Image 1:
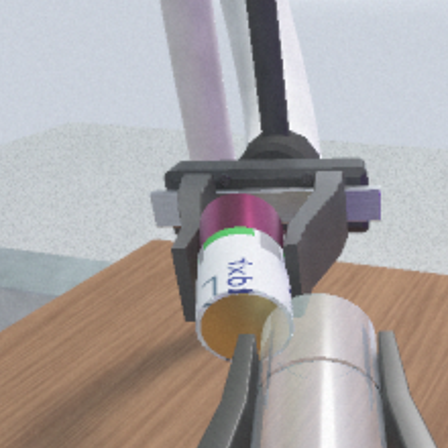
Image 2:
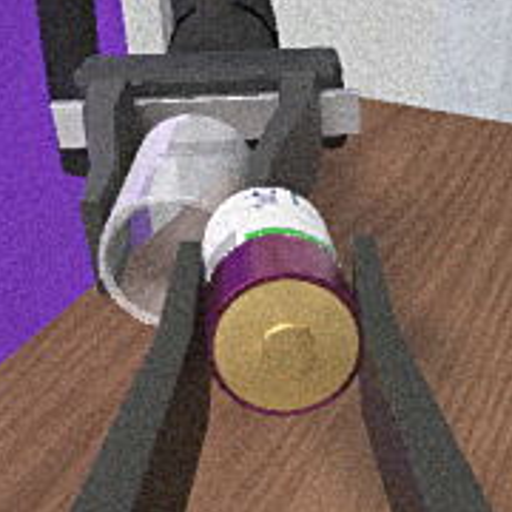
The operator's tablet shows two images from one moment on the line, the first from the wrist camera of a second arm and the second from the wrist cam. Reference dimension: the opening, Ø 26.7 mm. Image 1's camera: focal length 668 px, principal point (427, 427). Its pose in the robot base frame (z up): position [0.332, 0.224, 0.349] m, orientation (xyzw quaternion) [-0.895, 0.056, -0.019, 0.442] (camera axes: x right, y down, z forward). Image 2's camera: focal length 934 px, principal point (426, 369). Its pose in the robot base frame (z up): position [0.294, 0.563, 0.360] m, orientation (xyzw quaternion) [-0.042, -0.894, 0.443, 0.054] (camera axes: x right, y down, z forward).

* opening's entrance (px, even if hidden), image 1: (319, 340)
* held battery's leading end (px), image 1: (245, 329)
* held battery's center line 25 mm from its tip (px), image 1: (243, 275)
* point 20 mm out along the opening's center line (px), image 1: (319, 300)
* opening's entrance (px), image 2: (174, 265)
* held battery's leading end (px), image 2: (267, 247)
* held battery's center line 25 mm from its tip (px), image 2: (276, 291)
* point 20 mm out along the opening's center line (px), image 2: (164, 308)
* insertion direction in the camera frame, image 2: [-0.13, -0.51, 0.85]
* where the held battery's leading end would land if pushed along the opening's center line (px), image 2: (267, 244)
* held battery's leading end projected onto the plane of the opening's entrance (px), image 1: (245, 332)
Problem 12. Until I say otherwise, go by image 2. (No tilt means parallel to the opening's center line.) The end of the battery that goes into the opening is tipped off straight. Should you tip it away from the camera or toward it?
toward
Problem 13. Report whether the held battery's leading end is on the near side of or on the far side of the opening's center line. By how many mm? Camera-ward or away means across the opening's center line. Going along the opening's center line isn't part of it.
8 mm to the near side
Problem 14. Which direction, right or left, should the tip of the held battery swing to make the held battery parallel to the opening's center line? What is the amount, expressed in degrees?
4.0° right
